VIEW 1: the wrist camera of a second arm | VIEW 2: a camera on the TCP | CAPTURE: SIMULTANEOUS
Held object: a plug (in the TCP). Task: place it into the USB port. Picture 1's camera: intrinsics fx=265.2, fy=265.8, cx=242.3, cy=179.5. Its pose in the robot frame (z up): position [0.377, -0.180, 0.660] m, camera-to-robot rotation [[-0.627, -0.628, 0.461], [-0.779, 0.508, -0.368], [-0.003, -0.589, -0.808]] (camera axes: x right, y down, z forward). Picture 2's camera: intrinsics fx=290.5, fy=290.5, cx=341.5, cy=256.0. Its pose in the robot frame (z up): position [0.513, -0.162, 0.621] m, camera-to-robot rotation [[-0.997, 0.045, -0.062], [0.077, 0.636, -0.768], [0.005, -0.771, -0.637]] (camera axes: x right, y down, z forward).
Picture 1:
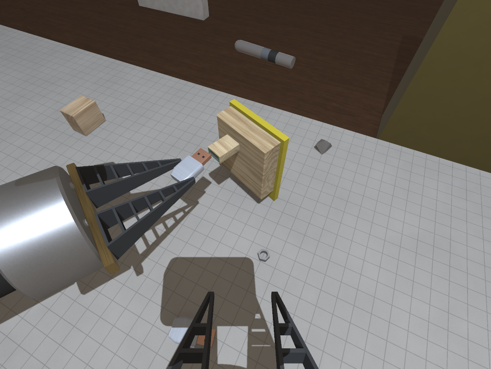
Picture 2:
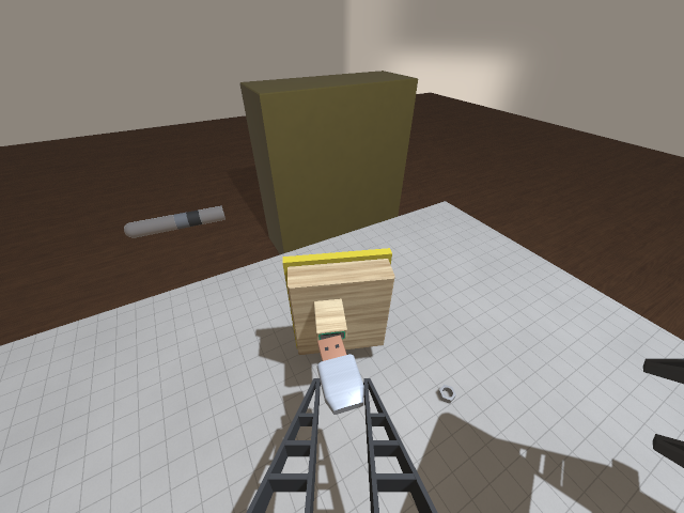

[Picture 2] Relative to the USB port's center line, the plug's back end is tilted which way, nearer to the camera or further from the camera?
further
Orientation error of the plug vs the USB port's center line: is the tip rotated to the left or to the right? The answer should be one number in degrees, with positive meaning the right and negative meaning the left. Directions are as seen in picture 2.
-8.3
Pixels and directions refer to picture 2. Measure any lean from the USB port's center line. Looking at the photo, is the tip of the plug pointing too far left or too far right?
It's pointing too far left.
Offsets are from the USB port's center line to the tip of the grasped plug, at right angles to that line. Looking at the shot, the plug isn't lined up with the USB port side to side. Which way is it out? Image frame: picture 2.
Left
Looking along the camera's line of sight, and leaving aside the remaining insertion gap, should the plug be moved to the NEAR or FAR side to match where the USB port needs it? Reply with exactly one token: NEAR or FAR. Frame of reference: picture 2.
FAR
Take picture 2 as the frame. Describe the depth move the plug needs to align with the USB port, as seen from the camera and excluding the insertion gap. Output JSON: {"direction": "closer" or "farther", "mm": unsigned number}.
{"direction": "farther", "mm": 5.7}
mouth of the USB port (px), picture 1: (213, 155)
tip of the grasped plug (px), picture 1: (206, 152)
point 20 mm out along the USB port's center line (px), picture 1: (194, 167)
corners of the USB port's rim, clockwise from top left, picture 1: (208, 148), (218, 157), (218, 161), (209, 153)
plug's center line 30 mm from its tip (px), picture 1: (180, 176)
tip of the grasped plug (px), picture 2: (329, 339)
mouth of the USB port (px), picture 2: (332, 336)
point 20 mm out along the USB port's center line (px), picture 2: (336, 371)
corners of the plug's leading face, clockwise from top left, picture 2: (317, 340), (340, 334), (340, 339), (317, 344)
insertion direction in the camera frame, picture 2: [-0.13, -0.63, 0.76]
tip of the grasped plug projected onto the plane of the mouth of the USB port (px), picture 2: (328, 330)
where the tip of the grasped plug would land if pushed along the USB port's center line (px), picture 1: (211, 149)
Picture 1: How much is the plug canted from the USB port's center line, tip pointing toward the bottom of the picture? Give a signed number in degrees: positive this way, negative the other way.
-9.7
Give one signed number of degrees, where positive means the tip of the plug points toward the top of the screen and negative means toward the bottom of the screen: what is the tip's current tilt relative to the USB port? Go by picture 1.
9.7
